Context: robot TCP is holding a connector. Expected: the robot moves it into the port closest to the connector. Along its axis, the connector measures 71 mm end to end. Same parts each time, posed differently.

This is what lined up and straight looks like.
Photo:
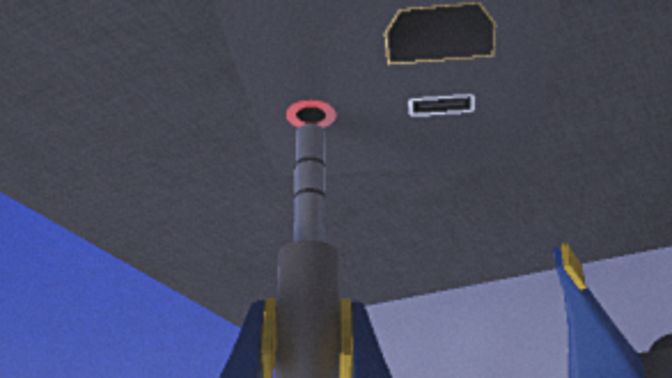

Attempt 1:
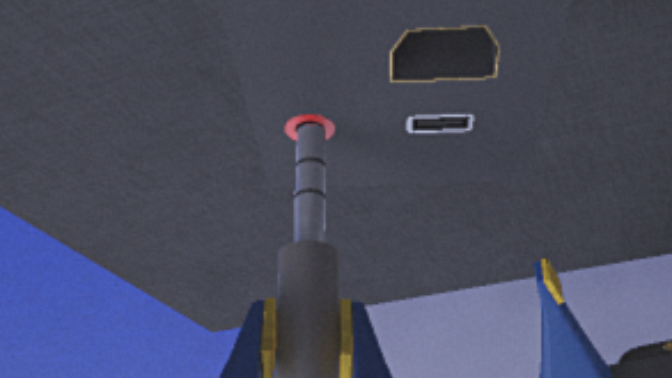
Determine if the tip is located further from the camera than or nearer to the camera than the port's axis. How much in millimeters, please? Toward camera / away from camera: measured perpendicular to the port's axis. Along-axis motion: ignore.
nearer, 1.3 mm

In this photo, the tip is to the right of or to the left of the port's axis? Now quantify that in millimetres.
right, 0.4 mm
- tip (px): (311, 129)
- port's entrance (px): (309, 129)
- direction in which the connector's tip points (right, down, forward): [0.01, -0.93, 0.36]

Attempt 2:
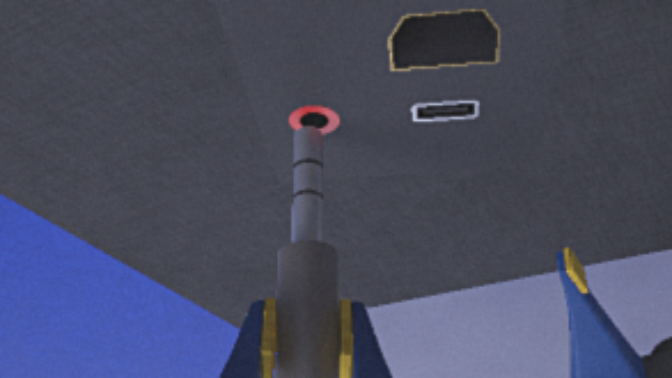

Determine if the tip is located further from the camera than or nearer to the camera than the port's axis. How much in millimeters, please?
further, 1.1 mm

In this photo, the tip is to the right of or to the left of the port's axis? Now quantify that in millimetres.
left, 1.3 mm
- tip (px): (308, 131)
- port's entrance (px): (314, 120)
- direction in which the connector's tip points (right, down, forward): [0.00, -0.92, 0.38]

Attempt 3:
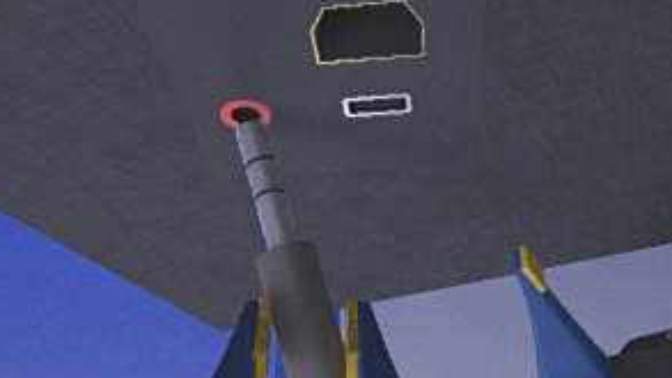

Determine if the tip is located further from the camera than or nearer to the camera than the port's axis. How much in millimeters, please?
nearer, 1.1 mm

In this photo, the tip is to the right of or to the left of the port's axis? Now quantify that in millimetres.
right, 0.9 mm
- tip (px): (249, 125)
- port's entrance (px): (245, 115)
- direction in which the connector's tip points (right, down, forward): [-0.27, -0.93, 0.26]

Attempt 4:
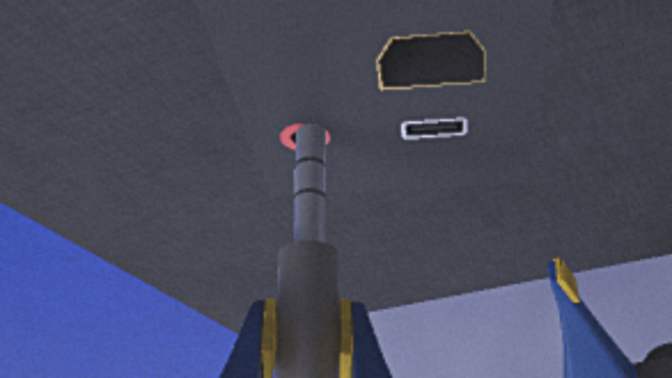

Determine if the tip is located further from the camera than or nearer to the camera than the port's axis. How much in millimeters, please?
nearer, 3.8 mm

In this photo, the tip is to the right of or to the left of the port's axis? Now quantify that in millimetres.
right, 1.2 mm
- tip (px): (310, 128)
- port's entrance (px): (305, 137)
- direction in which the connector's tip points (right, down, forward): [0.01, -0.93, 0.36]

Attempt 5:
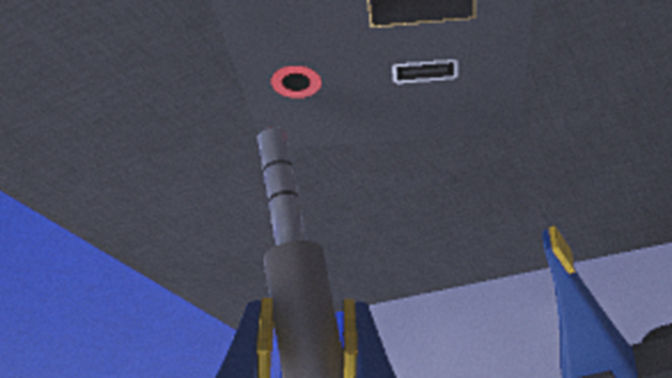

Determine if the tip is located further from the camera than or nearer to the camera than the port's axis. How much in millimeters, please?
further, 2.2 mm

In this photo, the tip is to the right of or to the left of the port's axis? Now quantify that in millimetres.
left, 5.0 mm
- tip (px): (271, 132)
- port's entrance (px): (296, 82)
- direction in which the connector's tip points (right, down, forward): [-0.17, -0.91, 0.37]

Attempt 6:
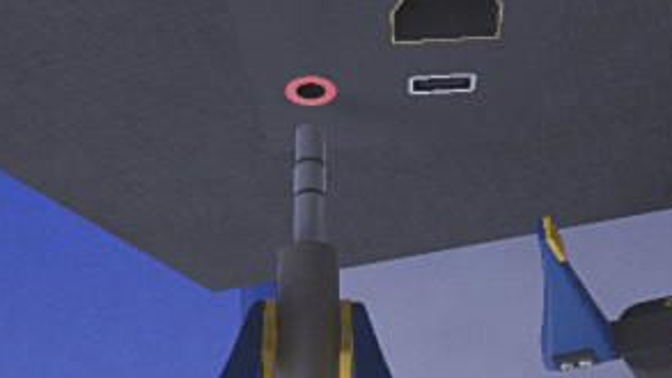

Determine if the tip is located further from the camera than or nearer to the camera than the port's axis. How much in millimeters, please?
further, 2.3 mm

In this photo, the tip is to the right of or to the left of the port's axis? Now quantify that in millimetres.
0.0 mm
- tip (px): (310, 128)
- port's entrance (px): (310, 91)
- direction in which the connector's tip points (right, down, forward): [0.01, -0.93, 0.36]

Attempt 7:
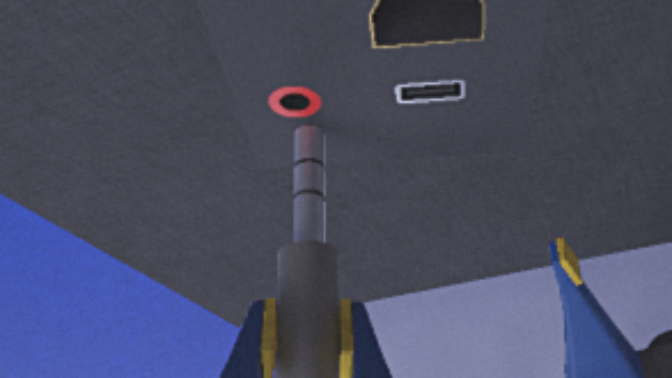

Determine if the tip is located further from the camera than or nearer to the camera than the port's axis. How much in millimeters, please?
further, 7.9 mm

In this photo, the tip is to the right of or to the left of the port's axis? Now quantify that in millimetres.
right, 3.2 mm
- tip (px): (309, 130)
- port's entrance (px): (294, 102)
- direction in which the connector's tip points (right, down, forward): [0.00, -0.93, 0.37]
